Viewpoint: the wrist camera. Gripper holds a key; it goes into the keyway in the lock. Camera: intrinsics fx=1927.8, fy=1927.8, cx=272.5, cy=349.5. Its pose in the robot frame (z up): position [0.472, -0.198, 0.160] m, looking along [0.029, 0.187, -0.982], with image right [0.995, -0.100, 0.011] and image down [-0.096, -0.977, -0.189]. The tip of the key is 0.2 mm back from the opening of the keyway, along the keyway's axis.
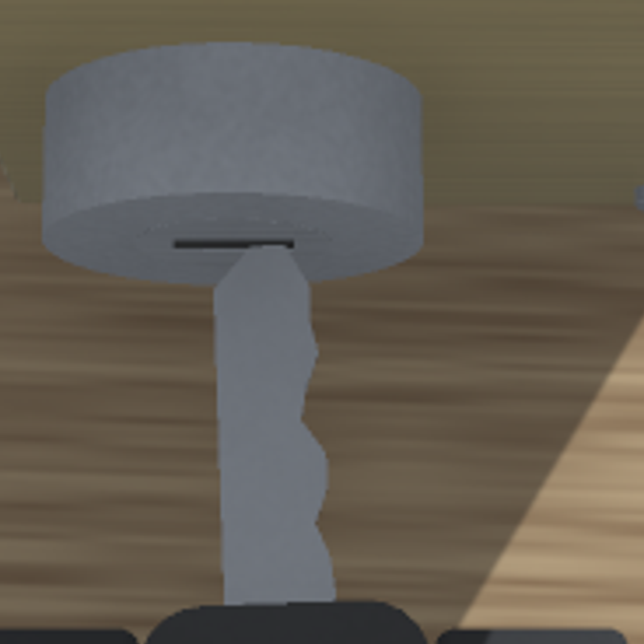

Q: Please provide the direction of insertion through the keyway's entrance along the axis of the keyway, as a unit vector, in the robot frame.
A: [0.10, 1.00, 0.00]
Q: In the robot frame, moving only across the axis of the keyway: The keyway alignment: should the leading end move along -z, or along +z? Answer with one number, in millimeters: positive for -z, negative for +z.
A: -1
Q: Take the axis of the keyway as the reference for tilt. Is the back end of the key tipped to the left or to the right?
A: right
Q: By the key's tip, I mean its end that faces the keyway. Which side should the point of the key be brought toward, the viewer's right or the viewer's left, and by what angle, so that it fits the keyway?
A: The viewer's right, 2°
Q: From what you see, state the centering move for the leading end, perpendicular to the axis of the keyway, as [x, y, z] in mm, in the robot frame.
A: [-2.4, 0.2, 0.9]
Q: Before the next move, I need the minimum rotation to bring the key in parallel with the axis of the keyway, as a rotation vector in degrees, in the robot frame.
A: [1, 0, -2]
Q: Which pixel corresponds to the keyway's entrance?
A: (233, 243)
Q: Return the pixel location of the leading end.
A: (267, 249)
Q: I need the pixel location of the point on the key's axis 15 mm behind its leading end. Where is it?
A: (276, 460)
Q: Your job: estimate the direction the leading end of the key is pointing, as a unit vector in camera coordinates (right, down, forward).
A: [-0.04, -0.98, 0.20]
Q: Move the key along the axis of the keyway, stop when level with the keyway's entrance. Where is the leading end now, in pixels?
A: (267, 246)
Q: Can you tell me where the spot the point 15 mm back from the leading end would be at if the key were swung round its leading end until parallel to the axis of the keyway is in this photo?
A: (267, 460)
